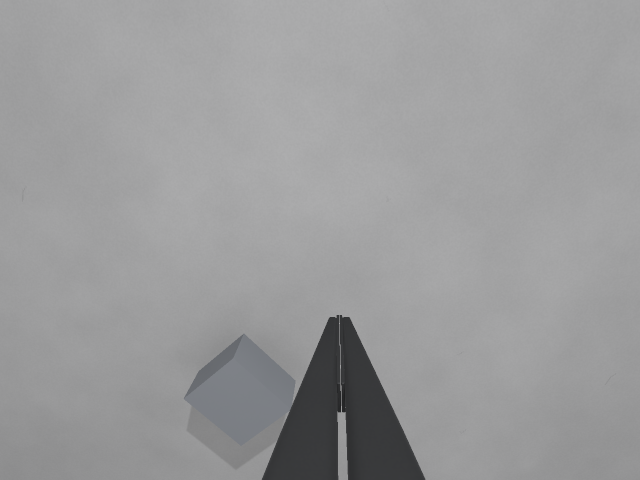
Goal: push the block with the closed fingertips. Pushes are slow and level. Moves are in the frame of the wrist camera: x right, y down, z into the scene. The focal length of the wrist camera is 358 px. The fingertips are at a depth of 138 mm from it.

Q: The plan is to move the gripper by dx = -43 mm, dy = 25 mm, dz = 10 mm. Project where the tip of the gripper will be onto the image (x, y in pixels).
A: (235, 382)

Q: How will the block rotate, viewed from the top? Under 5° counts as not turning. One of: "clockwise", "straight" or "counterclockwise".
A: counterclockwise
